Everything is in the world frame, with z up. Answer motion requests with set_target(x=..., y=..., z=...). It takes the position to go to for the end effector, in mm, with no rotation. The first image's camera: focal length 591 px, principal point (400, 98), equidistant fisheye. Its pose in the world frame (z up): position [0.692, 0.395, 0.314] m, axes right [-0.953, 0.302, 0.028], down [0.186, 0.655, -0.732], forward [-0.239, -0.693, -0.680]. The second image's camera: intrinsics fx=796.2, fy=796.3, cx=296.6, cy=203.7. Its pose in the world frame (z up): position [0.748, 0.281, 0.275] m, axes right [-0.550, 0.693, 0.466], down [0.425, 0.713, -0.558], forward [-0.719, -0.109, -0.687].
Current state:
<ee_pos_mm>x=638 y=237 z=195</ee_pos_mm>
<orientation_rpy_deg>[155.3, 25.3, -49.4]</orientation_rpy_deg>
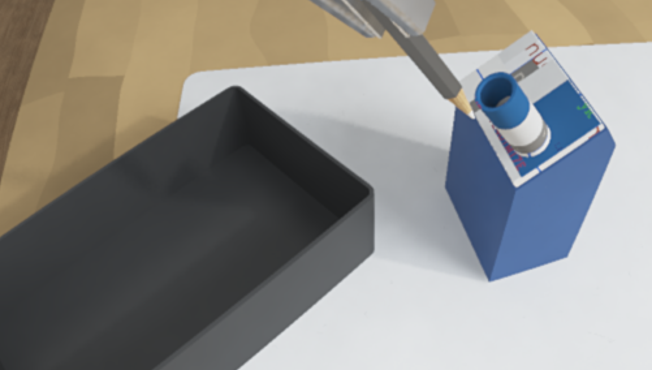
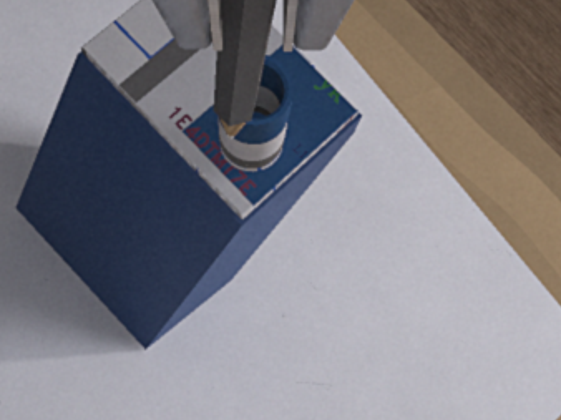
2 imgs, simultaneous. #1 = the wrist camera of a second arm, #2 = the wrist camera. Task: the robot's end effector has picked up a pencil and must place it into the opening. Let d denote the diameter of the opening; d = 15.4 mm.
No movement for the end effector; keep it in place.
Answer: set_target(x=638, y=237, z=195)

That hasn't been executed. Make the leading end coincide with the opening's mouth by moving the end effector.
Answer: set_target(x=626, y=231, z=203)
